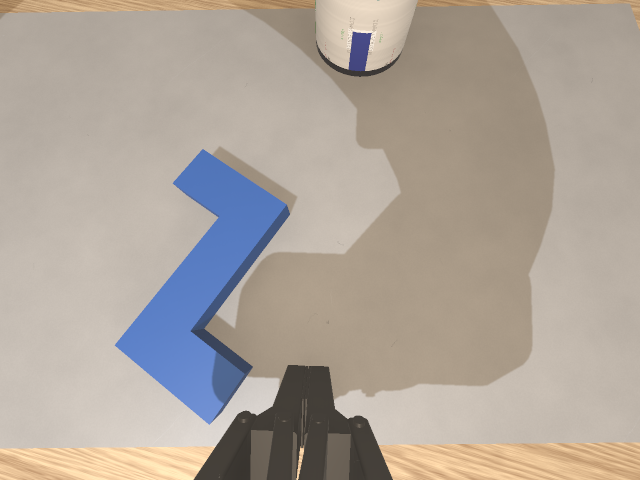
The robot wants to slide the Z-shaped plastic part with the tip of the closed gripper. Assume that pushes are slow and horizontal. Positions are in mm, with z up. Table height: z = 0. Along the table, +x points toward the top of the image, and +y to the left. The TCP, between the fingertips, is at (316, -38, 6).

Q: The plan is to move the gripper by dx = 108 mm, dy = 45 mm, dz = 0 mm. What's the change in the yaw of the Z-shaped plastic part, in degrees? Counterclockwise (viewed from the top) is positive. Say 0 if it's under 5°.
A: 27

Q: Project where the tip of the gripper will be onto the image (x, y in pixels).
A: (238, 197)

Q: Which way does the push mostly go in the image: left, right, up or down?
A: up
